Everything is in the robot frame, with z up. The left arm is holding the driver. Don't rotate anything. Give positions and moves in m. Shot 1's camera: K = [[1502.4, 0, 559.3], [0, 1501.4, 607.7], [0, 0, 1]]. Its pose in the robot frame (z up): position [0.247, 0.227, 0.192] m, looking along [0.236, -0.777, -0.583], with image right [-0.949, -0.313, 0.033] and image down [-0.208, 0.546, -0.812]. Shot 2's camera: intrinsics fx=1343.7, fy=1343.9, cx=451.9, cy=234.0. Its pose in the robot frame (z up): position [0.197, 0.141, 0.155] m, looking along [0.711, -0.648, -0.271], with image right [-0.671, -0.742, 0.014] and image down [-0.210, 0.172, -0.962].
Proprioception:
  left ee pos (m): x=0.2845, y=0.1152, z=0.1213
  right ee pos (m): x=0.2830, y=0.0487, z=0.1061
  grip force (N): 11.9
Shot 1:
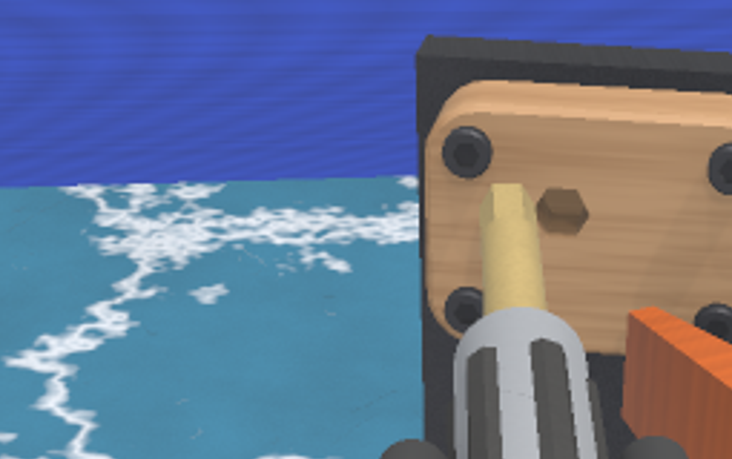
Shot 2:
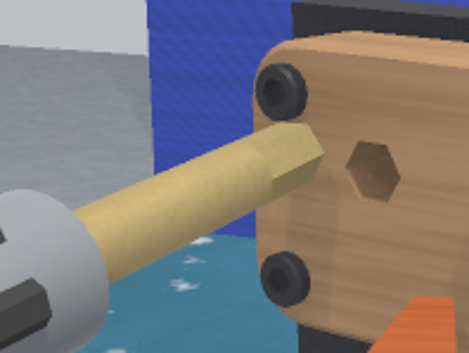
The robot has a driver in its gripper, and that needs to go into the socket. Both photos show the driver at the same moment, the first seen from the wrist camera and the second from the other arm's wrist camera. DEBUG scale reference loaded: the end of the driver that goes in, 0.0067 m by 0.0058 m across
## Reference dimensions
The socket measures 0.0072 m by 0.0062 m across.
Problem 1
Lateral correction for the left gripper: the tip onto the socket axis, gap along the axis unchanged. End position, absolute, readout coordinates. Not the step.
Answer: x=0.2784, y=0.1138, z=0.1191
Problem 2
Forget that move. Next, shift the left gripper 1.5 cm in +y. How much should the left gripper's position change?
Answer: x=0.0000, y=0.0150, z=0.0000
